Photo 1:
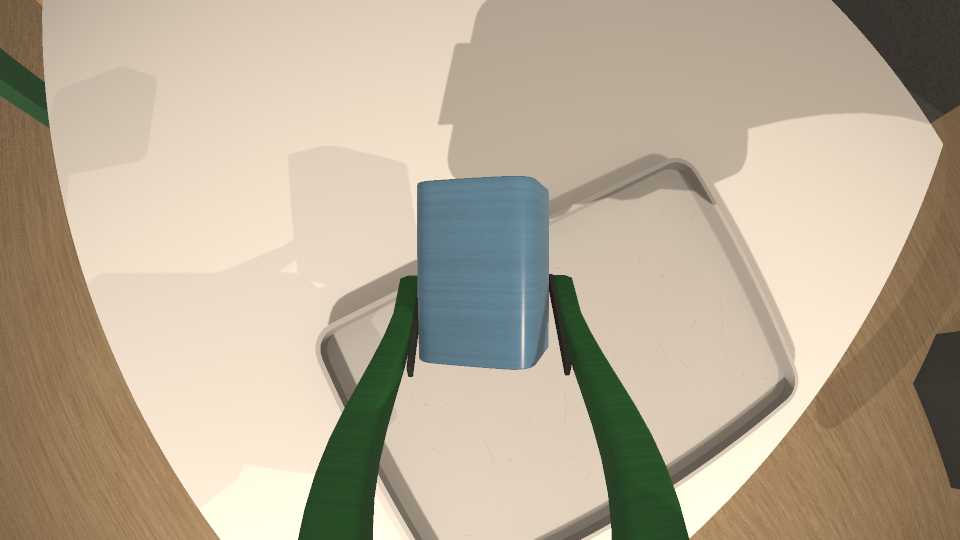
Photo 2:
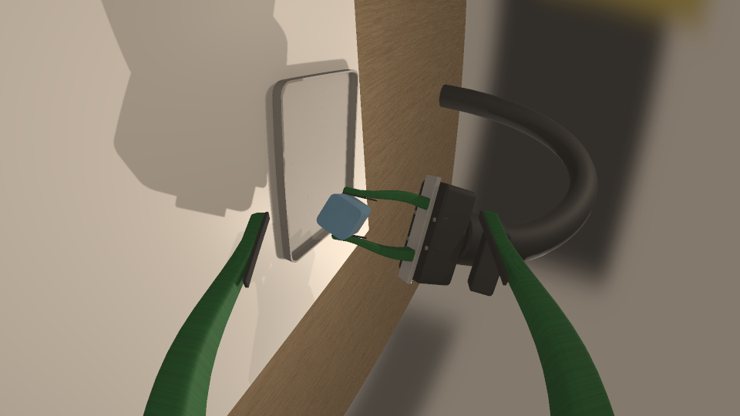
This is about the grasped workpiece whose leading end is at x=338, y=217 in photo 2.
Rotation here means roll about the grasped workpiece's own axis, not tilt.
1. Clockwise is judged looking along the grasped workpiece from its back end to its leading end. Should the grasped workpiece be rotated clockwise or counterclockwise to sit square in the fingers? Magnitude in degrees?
18° clockwise
